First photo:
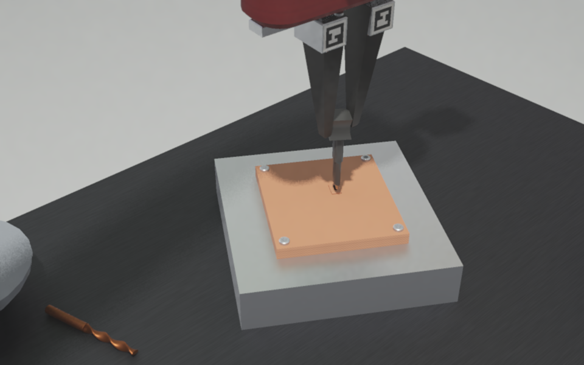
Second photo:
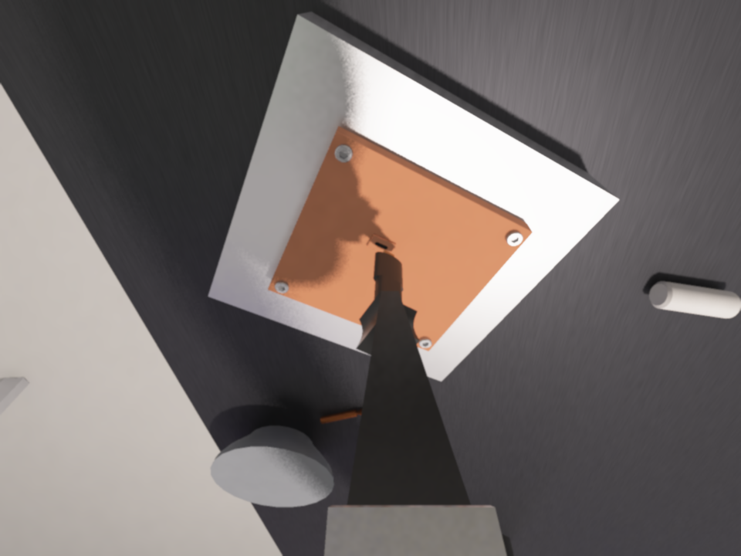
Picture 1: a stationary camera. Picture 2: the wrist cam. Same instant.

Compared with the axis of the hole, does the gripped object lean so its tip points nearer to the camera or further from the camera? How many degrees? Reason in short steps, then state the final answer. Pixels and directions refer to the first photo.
Tip at (336, 187)
50 mm back along its center line: (339, 118)
If it were straight, that would be at (338, 119)
The difference has a component of 1.1 px further from the camera
At about 0.85 px/mm, that's 1.1 / 0.85 = 1.3 mm
Its rear end leans asin(1.3 / 50) = 1° that way, so its tip points nearer to the camera
Answer: nearer, 1°
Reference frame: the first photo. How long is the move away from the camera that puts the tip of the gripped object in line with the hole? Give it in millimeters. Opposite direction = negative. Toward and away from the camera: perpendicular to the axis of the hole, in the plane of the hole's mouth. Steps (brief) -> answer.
The first photo: tip at (336, 187), hole at (334, 187)
The second photo: tip at (388, 253), hole at (381, 245)
Let g be the gap along the axis, d the offset away from the first photo's camera, and s the offset to the right in the first photo
s ≈ 0.8 mm
In the first photo it looks 0.4 mm out along the axis: 0.81 g + 0.58 d = 0.4
In the second photo it looks 3.1 mm out along the axis: 0.53 g - 0.56 d - 0.64 s = 3.1
Solving: g = 3.0 mm, d = -3.6 mm
Answer: 3.6
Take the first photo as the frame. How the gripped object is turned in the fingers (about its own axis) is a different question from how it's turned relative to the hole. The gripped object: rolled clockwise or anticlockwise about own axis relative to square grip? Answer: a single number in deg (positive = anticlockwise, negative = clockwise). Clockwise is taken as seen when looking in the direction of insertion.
-30
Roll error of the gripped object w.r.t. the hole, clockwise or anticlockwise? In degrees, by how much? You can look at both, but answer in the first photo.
clockwise, 3°
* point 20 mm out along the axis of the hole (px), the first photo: (335, 161)
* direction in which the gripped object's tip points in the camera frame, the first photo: [0.00, 0.83, 0.55]
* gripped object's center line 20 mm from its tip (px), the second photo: (388, 281)
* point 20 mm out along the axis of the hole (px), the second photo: (380, 273)
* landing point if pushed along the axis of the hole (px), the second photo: (388, 249)
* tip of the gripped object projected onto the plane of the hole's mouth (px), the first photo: (336, 190)
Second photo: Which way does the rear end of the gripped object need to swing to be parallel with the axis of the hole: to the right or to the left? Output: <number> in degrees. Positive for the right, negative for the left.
1
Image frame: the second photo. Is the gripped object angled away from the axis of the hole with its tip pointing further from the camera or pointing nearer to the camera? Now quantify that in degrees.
further, 1°
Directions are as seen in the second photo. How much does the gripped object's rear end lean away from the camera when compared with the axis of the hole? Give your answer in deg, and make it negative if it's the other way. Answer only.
-1
